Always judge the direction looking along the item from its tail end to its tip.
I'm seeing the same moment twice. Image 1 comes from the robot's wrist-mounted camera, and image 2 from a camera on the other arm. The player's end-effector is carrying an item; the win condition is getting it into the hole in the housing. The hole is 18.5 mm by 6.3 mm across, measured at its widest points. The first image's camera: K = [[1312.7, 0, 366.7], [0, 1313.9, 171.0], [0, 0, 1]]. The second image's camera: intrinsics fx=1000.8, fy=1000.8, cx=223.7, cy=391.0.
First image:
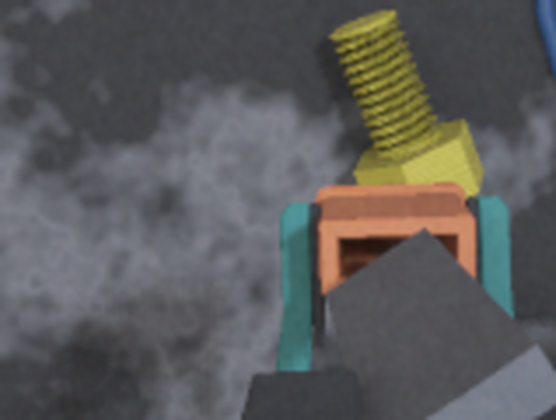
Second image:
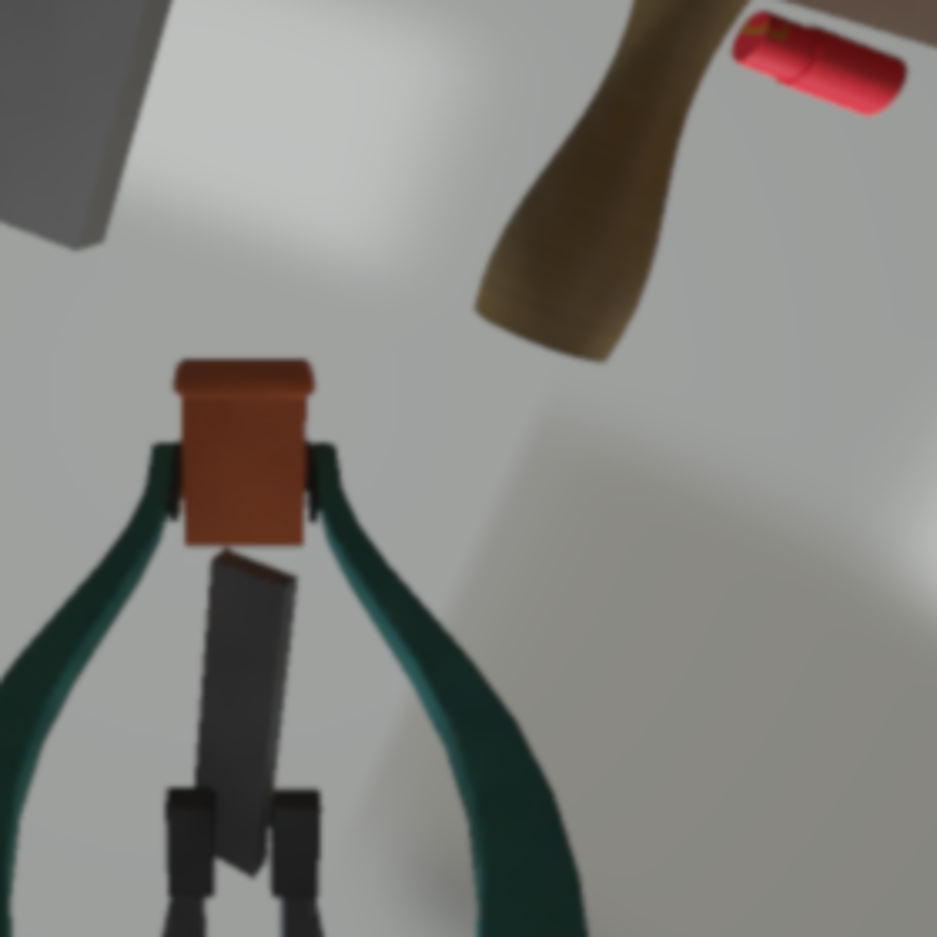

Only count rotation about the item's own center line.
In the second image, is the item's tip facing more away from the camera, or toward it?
toward
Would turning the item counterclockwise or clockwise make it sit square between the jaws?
clockwise
